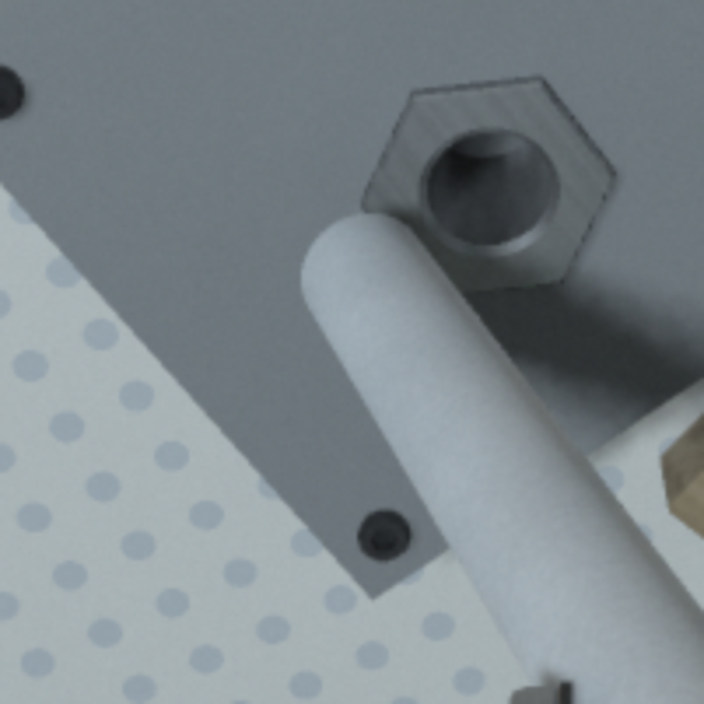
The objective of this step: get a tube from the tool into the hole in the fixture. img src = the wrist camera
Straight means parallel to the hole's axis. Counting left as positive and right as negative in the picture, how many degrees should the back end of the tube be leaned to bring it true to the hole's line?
14°
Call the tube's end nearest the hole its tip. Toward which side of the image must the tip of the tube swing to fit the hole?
Right
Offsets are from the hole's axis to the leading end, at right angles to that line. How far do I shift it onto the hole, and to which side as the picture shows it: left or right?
11 mm to the right
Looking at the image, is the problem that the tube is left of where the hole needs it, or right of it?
It's left of it.
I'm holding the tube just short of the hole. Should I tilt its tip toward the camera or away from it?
Toward the camera.
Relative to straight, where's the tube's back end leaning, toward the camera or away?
It's leaning toward the camera.
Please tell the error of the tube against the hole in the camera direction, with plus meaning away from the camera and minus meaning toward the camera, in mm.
+4 mm
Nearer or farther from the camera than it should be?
farther
